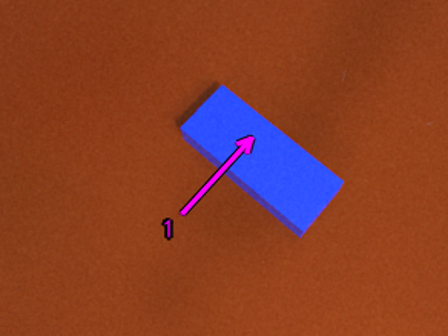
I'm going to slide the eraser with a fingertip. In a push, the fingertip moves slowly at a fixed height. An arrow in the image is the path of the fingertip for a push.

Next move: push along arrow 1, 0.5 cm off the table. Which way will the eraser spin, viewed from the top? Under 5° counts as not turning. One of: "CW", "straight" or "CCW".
CW
